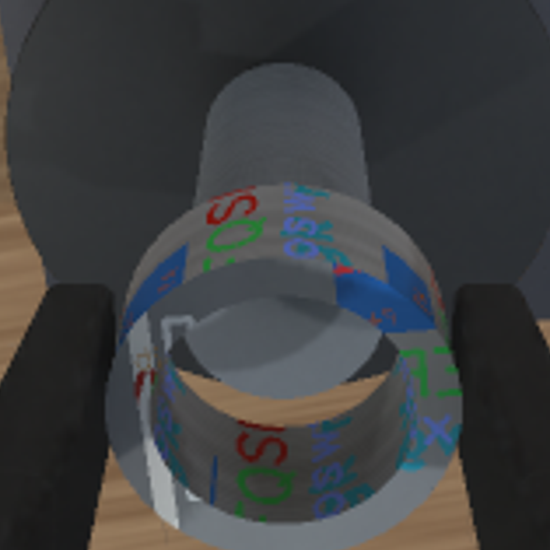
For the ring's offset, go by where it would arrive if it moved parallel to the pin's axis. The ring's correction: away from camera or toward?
Away from the camera.
